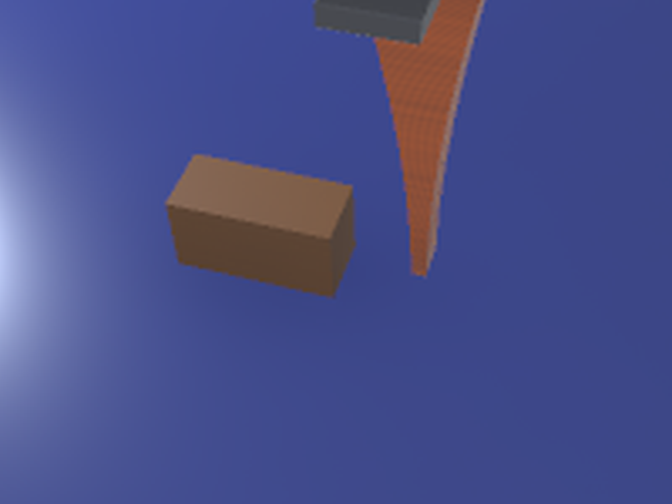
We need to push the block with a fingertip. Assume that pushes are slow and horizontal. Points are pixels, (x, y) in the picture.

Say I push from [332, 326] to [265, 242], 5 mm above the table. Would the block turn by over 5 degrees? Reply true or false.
true
